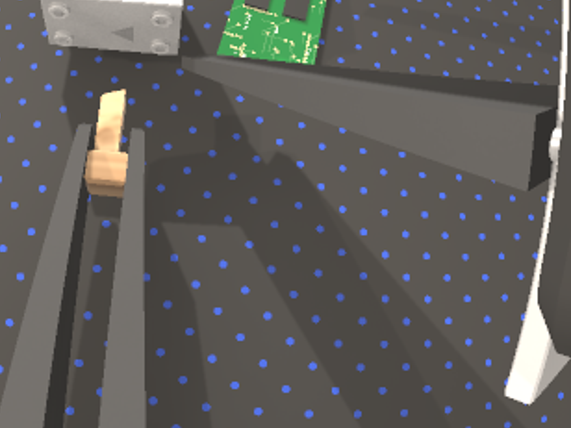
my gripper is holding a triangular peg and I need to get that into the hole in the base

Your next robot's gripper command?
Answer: It's lined up and straight, so guide it straight in.
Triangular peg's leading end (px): (117, 94)
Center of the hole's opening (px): (125, 33)
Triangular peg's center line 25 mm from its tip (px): (107, 177)
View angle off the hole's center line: 55°
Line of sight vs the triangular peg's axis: 61°
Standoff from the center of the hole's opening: 21.1 mm
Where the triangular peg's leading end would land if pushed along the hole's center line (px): (126, 33)
